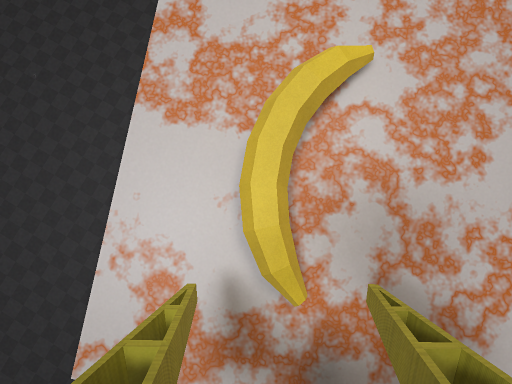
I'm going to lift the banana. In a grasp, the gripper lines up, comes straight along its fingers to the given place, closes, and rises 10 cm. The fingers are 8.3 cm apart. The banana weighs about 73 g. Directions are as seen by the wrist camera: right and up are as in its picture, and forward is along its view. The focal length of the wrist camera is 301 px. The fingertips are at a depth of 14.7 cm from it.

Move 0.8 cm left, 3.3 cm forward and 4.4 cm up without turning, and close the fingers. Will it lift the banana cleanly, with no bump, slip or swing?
Yes
